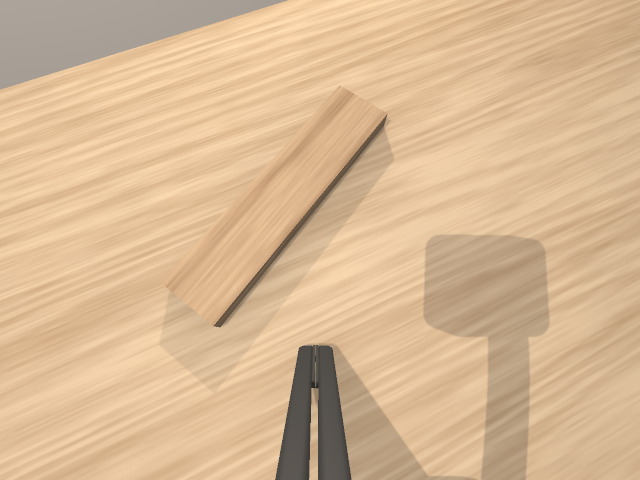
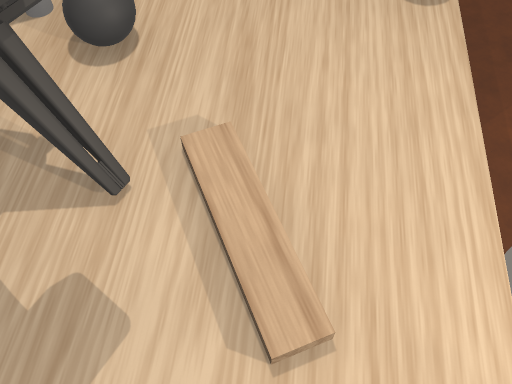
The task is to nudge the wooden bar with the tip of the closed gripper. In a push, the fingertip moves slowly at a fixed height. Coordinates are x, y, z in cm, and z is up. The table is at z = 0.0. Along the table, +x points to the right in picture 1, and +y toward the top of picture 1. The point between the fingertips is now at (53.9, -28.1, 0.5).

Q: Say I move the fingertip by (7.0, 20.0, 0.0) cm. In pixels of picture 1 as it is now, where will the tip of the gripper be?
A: (413, 54)

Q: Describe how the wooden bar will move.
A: It slides along with almost no turn.

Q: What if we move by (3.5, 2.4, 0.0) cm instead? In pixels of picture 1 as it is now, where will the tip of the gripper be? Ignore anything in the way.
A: (380, 302)

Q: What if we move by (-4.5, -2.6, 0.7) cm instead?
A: (220, 407)

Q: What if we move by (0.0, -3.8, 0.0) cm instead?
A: (315, 431)

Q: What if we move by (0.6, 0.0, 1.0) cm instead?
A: (327, 348)
